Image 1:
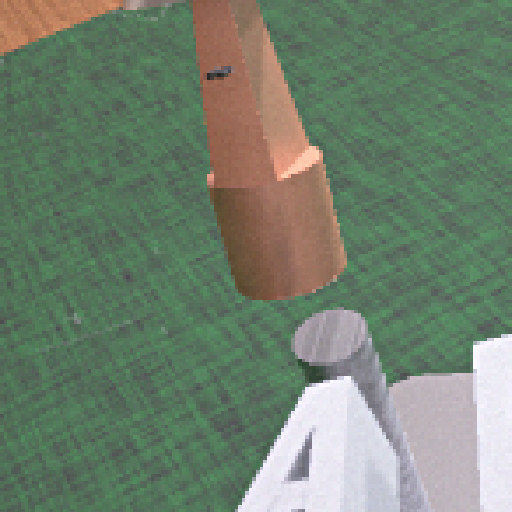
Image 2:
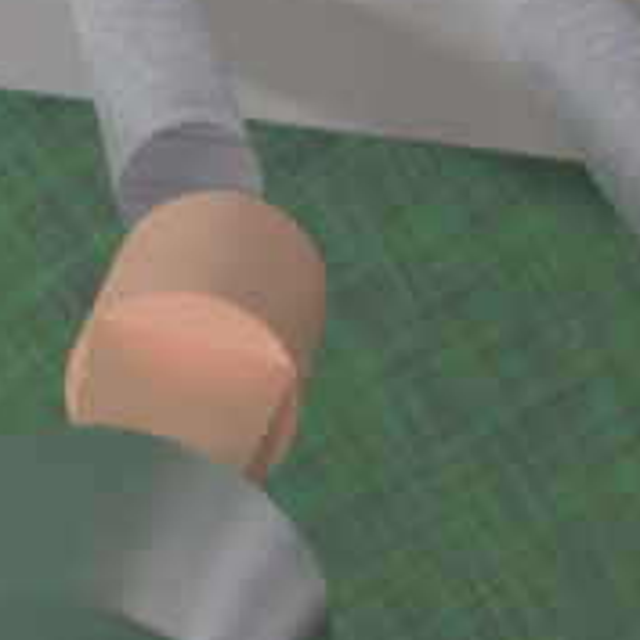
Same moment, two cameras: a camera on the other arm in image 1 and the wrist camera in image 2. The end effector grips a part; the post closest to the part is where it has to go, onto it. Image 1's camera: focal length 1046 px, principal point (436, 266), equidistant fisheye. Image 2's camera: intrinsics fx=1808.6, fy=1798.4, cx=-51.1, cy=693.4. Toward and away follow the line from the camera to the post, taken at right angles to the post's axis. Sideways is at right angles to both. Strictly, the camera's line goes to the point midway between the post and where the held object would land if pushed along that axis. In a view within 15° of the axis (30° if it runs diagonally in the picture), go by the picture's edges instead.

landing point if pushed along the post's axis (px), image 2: (195, 212)
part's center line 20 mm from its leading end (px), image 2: (169, 432)
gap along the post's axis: 13 mm
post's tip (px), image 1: (329, 336)
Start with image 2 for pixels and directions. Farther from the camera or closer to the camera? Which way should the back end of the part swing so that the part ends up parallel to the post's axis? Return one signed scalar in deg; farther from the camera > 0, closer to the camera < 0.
+6
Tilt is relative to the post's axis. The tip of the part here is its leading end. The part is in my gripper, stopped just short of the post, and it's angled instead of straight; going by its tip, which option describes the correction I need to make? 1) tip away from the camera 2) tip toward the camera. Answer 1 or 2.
2
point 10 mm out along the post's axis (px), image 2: (207, 251)
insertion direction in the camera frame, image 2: [-0.03, -0.64, 0.77]
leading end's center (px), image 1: (291, 275)
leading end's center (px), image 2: (219, 290)
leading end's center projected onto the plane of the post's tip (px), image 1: (317, 340)
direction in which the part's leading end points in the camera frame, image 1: [0.18, 0.90, 0.40]
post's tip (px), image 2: (189, 191)
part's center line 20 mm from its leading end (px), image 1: (255, 136)
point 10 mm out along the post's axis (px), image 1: (310, 285)
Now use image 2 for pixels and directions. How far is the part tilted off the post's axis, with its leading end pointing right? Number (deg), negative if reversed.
+16
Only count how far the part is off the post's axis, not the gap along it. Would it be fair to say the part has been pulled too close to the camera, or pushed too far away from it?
pushed
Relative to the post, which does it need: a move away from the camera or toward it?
toward
